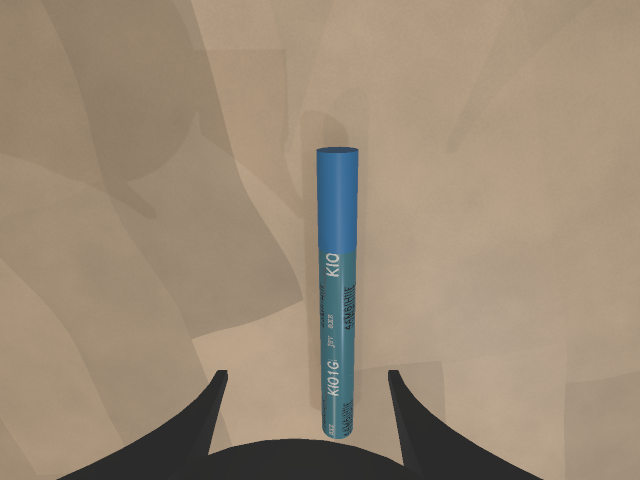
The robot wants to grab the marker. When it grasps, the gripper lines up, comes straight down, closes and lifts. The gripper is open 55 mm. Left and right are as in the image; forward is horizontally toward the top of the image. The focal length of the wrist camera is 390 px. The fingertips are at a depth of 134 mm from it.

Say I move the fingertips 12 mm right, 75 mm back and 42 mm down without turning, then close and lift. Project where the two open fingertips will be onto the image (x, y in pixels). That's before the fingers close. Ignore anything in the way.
(281, 435) and (388, 435)

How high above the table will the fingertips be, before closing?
10 mm

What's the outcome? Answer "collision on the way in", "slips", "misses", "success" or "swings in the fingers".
misses

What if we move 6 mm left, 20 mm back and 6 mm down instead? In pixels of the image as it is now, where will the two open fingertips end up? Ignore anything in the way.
(220, 407) and (367, 407)

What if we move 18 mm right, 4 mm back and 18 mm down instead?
(286, 349) and (427, 349)

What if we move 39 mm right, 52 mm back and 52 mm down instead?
(334, 385) and (441, 385)

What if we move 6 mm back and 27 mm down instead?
(243, 340) and (376, 339)

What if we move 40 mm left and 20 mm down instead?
(135, 340) and (276, 340)

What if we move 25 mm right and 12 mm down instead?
(302, 352) and (450, 352)

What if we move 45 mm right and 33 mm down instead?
(352, 320) and (483, 320)

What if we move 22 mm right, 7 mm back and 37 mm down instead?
(298, 328) and (424, 328)
